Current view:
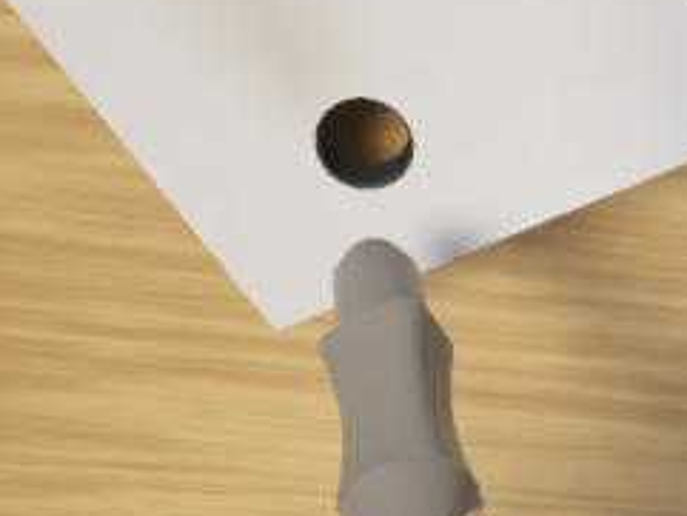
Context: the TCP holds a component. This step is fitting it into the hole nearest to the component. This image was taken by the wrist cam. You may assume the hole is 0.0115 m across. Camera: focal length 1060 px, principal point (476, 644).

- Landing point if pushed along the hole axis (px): (378, 178)
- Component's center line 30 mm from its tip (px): (403, 453)
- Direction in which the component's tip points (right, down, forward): [-0.15, -0.86, 0.49]
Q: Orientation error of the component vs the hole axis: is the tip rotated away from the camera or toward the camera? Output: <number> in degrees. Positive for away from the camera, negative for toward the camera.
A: -1
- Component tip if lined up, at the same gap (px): (358, 230)
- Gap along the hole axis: 16.8 mm
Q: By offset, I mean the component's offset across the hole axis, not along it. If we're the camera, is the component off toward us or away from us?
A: away from us
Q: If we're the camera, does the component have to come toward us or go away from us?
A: toward us
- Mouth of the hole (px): (364, 145)
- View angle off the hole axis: 33°
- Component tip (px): (373, 263)
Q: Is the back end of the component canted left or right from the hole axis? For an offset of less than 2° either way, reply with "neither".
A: Right
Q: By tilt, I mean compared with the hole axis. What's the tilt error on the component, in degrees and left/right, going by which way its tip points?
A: 8° left
